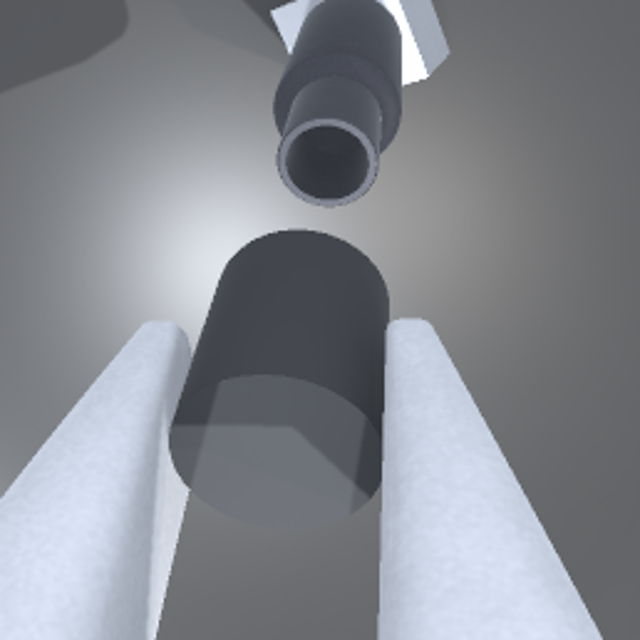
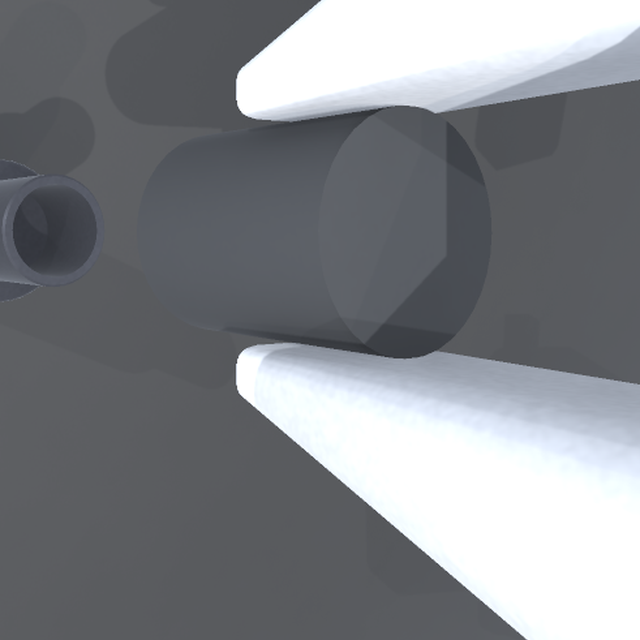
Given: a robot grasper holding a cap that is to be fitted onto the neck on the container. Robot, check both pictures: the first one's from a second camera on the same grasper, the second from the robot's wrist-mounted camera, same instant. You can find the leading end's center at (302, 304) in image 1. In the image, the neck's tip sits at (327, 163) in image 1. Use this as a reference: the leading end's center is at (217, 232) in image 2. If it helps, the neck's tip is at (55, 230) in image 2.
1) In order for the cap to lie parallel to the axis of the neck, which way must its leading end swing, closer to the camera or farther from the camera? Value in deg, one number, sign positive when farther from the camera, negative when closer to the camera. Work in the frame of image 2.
2
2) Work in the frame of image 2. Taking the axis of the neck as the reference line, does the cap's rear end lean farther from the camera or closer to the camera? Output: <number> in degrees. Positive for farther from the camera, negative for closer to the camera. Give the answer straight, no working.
2
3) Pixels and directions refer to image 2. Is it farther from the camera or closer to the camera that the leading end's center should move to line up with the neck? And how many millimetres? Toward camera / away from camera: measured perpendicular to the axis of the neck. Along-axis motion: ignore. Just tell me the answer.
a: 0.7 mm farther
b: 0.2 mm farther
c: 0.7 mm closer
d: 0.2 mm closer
c
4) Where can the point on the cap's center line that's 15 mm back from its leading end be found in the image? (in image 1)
(288, 381)
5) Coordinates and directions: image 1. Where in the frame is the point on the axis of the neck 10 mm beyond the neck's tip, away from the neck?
(322, 192)
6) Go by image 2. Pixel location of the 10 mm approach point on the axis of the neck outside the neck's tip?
(86, 230)
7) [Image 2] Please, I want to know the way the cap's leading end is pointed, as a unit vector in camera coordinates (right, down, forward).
[-0.52, 0.00, 0.85]
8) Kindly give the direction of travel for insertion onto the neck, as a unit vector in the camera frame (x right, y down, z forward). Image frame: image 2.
[-0.49, 0.00, 0.87]
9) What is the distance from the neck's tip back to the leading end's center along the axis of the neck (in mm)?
40.3
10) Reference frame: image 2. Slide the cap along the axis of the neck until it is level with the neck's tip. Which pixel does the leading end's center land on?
(60, 232)
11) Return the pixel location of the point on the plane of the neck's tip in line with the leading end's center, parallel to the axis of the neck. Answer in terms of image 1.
(328, 159)
